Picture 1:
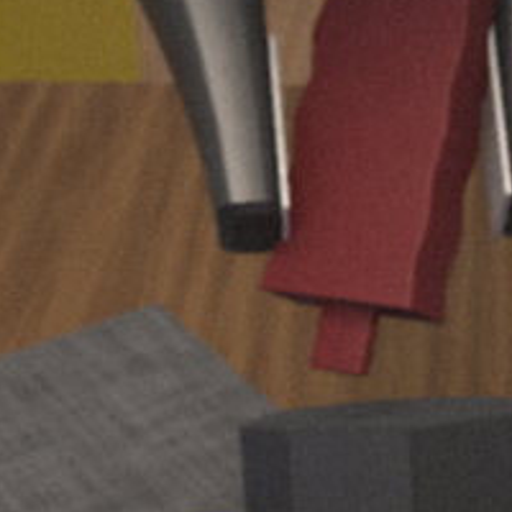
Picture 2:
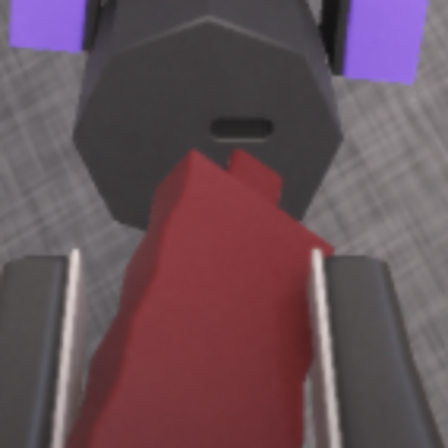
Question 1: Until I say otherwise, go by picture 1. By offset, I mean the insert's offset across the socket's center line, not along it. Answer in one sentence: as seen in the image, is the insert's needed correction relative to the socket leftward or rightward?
Its needed correction is rightward.
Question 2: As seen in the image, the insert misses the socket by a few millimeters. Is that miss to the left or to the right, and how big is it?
To the left, 2 mm
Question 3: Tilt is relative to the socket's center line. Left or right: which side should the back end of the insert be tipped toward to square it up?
Left
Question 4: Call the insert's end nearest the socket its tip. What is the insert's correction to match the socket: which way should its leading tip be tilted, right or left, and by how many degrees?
Right, 15 degrees
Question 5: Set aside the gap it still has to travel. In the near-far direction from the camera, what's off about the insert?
It's too far from the camera.
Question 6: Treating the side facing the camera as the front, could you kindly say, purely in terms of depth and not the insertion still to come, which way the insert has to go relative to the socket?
Toward the front
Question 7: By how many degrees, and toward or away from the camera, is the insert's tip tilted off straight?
9 degrees, toward the camera.
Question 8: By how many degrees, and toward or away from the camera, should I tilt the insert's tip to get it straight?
9 degrees, away from the camera.
